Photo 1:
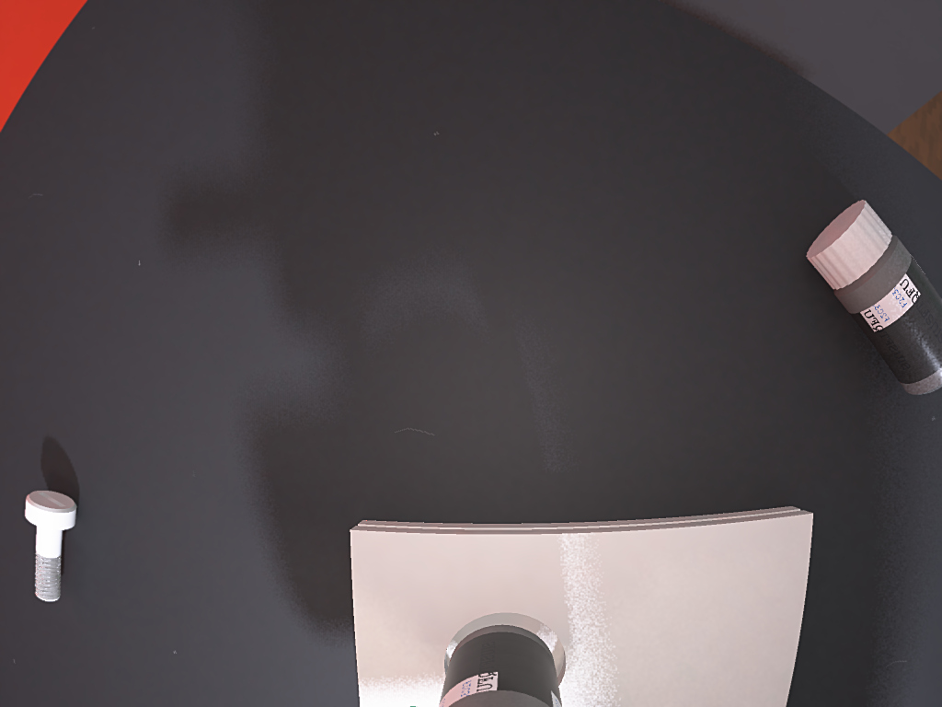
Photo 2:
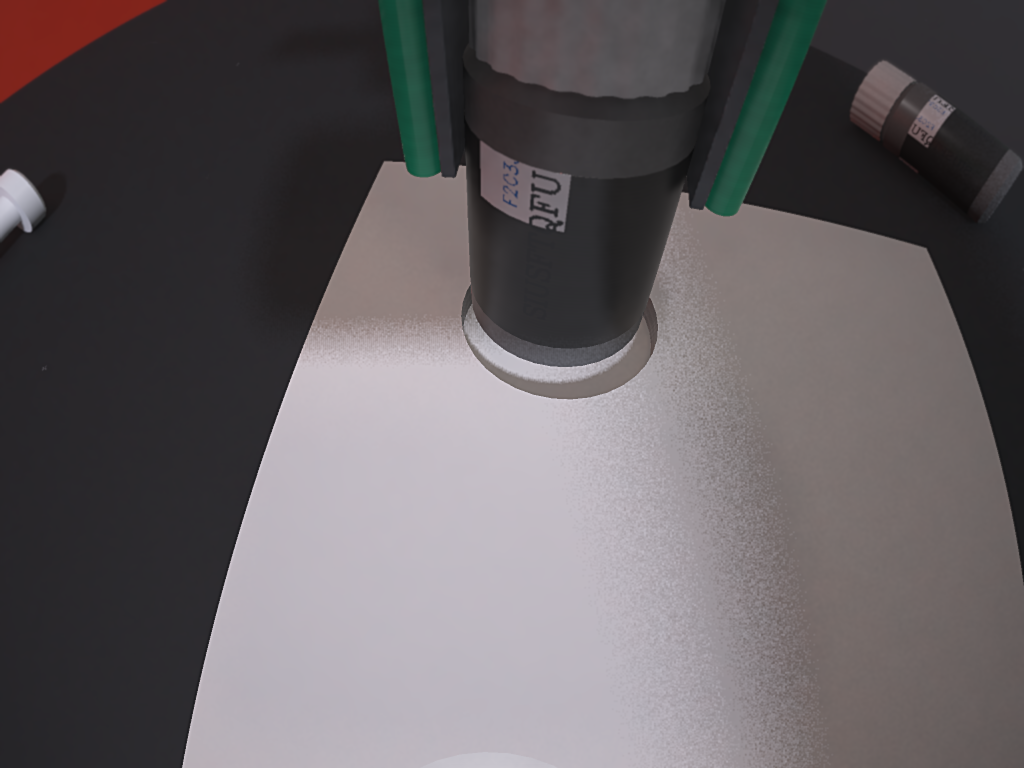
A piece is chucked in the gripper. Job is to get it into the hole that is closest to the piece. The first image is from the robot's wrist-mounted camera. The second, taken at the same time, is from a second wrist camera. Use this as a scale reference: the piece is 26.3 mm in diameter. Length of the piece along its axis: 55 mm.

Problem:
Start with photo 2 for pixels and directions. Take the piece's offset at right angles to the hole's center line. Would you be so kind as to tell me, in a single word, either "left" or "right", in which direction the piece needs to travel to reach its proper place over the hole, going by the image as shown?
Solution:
right
